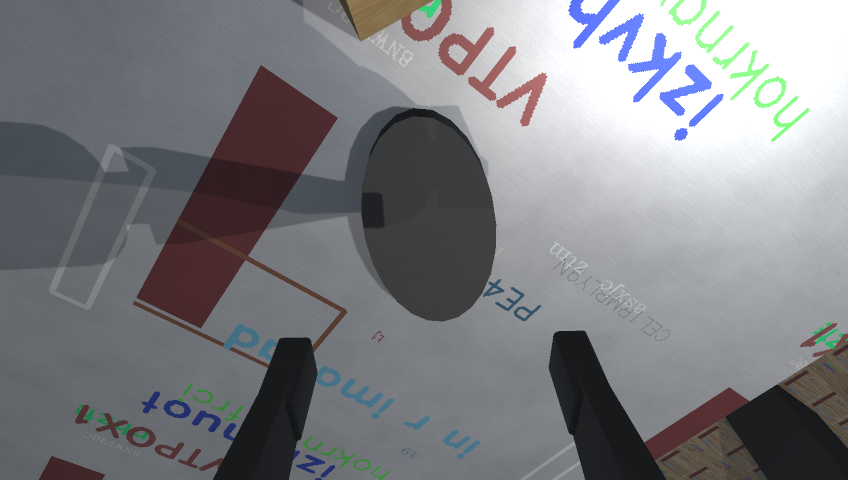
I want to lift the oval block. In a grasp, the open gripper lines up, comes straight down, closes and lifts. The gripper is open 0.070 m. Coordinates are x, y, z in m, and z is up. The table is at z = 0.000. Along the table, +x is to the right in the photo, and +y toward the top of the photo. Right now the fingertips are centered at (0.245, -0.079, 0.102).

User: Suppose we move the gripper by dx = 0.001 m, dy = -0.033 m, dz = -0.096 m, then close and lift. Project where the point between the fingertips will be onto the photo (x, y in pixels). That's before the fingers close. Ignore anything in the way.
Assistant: (430, 264)

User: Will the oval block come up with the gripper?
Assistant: Yes

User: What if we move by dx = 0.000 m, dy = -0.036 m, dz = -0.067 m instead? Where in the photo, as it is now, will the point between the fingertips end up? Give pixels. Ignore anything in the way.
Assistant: (428, 304)

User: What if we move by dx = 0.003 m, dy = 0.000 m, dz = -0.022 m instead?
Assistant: (439, 306)
